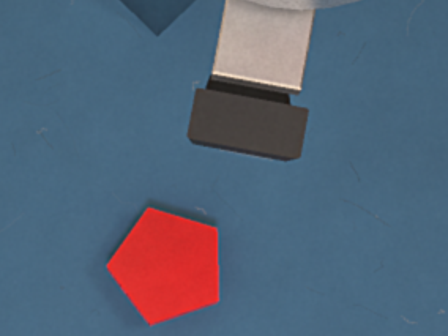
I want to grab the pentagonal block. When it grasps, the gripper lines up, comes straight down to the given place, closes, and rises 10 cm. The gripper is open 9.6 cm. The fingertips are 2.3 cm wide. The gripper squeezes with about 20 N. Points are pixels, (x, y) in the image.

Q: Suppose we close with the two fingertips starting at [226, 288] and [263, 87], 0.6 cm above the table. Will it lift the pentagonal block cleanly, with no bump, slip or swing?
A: No.
